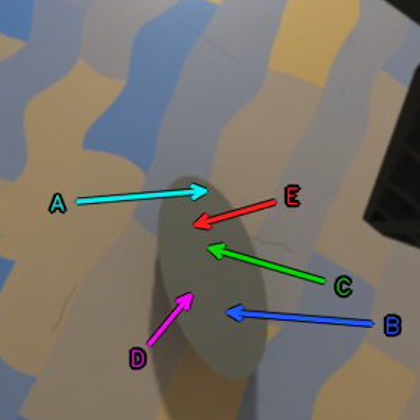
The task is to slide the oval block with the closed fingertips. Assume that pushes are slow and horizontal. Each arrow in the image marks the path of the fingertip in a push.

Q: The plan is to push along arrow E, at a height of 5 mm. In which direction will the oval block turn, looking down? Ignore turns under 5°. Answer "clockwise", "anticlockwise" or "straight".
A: anticlockwise
